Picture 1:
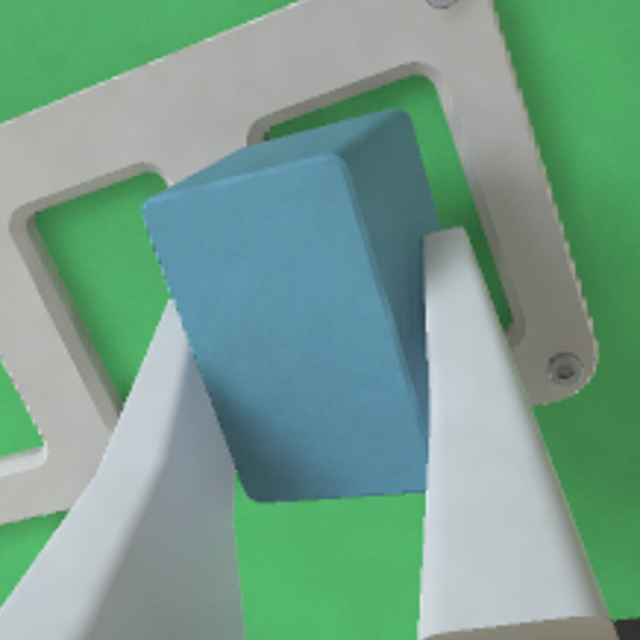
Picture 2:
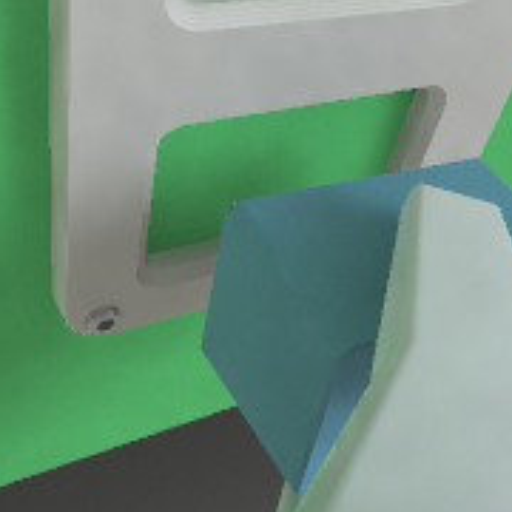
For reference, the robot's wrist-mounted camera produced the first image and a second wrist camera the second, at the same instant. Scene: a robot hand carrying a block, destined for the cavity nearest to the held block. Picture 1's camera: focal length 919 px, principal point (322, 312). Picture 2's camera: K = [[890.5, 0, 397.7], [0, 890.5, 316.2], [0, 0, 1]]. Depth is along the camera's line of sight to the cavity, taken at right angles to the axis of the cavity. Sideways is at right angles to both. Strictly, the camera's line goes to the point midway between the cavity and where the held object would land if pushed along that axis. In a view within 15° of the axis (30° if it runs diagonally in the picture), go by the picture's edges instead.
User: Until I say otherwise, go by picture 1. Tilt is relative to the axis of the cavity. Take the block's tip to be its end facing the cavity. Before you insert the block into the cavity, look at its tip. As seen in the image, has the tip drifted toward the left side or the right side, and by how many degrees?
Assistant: The right side, 6 degrees

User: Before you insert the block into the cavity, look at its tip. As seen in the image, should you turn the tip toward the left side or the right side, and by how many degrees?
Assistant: The left side, 6 degrees

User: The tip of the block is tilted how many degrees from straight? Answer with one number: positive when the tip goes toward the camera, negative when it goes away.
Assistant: +4°

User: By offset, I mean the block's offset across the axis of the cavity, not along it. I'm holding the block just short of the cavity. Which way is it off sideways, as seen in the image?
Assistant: Left.

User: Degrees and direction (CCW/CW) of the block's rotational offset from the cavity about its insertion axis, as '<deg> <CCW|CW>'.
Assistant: 4 CW

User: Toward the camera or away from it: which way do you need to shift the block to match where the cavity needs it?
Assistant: Toward

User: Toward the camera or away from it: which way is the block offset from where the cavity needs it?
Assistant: Away

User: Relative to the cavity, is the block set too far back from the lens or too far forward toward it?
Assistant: Too far back from the lens, 1.1 mm.
